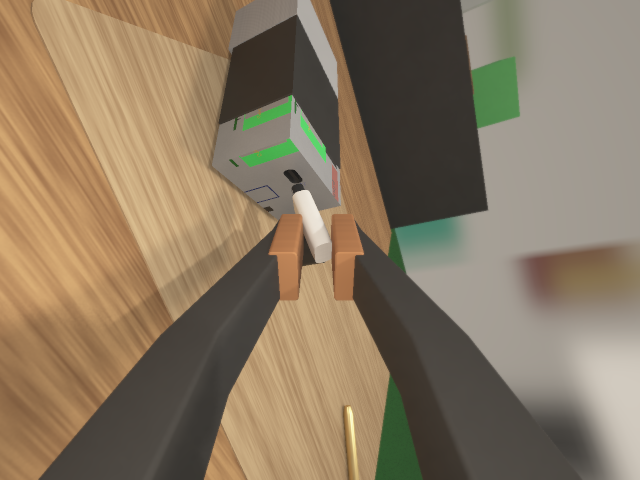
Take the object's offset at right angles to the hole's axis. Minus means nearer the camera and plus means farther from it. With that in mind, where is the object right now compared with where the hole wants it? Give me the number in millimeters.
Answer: +4.4 mm
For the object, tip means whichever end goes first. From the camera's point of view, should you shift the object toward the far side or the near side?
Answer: The near side
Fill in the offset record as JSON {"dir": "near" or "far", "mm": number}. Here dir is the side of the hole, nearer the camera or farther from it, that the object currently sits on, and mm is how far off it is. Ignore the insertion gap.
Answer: {"dir": "far", "mm": 4.4}
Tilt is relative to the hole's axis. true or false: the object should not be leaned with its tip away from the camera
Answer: true
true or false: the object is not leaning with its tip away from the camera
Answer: false
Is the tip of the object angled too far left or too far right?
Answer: Too far left
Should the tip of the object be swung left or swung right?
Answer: It should be swung right.
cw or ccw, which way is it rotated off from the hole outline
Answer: cw
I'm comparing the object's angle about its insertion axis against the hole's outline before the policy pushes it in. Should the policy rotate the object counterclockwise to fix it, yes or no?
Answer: Yes.
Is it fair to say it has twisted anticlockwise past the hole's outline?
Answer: No
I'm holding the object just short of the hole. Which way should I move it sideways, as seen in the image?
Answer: Left.
